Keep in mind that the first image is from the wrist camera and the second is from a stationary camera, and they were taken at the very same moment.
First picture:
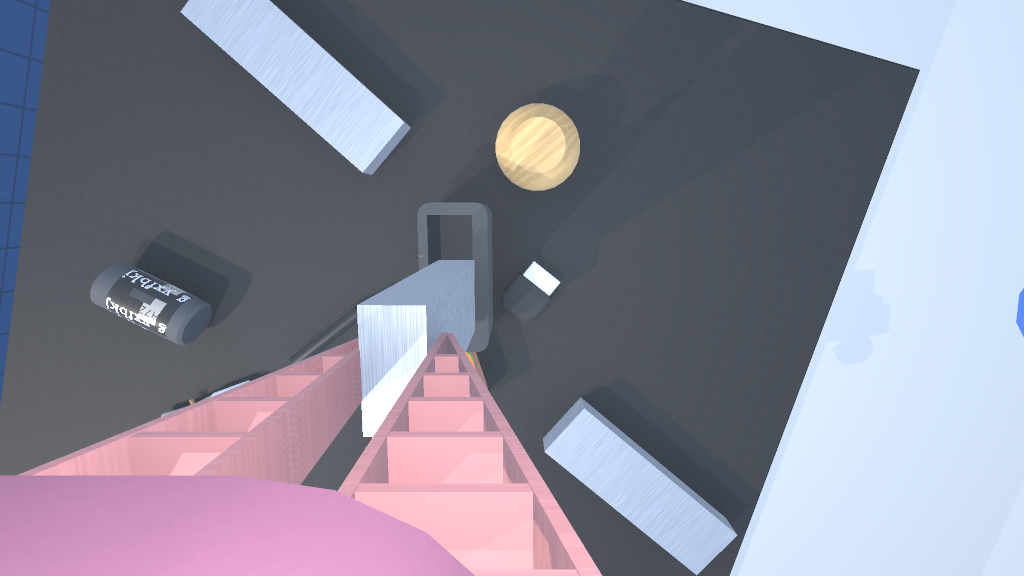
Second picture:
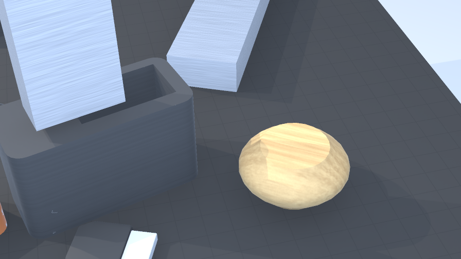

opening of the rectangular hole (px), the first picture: (450, 255)
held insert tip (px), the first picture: (457, 295)
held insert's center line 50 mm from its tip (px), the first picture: (442, 312)
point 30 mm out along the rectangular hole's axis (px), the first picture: (442, 260)
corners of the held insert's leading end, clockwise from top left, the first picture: (438, 259), (474, 259), (475, 329), (440, 329)
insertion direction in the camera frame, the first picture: [0.01, -0.15, 0.99]
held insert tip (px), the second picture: (74, 103)
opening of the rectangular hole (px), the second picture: (119, 92)
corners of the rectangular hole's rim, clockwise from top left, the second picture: (62, 93), (153, 64), (176, 91), (81, 124)
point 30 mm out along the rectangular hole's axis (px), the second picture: (111, 36)
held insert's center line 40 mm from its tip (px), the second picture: (58, 24)
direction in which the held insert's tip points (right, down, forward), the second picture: [0.02, 0.77, 0.64]
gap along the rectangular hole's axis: 0.005 m
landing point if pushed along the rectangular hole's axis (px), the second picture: (76, 112)
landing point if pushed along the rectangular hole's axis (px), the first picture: (458, 293)

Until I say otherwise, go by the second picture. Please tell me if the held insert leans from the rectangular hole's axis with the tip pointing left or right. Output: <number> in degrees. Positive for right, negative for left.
0

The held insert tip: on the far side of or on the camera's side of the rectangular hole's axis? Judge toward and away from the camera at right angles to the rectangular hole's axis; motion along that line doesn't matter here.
camera's side

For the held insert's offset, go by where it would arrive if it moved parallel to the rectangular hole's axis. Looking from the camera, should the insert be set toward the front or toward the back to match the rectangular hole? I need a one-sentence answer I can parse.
It should be set toward the back.

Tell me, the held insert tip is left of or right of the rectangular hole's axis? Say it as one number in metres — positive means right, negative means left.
-0.020

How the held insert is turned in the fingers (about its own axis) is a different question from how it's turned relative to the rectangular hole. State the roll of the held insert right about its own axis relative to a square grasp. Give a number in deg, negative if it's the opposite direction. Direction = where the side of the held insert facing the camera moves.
0
